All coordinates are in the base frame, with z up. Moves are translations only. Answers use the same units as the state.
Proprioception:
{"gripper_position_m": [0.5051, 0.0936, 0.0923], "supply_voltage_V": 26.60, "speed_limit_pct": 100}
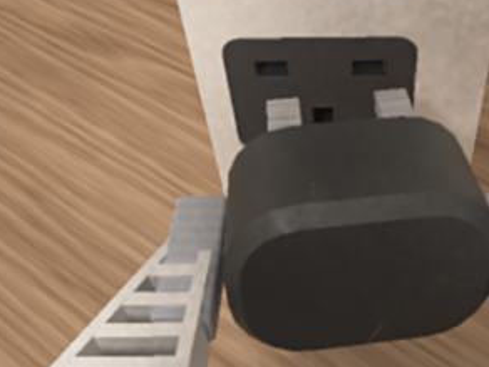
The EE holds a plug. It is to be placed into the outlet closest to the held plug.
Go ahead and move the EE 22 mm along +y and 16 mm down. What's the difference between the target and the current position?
[0.0000, 0.0220, -0.0160]
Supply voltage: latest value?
26.60 V
